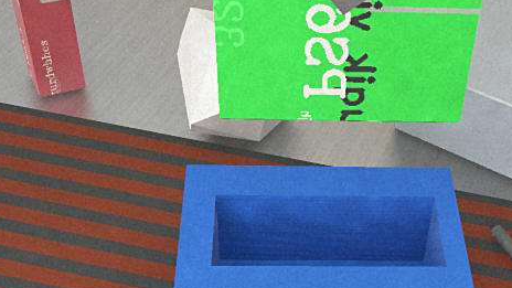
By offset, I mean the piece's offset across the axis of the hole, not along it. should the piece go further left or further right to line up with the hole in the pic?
further left

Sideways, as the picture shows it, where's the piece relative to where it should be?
Too far right

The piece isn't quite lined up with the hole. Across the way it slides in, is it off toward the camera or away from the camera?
away

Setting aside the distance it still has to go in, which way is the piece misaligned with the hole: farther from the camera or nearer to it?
Farther

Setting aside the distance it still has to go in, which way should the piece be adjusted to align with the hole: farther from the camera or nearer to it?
Nearer
